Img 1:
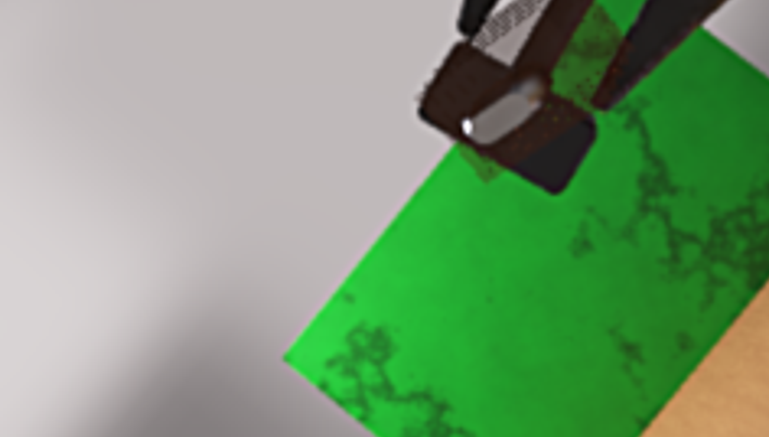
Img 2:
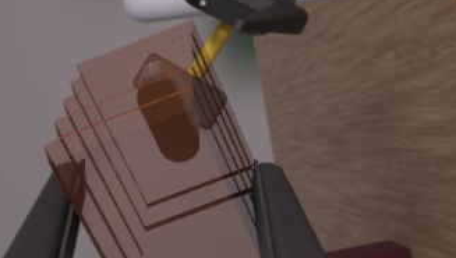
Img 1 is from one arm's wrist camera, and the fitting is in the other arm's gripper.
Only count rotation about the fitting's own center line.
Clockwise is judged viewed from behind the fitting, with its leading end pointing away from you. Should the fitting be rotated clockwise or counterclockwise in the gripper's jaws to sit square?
clockwise
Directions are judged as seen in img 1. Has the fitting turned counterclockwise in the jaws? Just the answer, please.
no
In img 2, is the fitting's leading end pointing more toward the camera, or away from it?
away
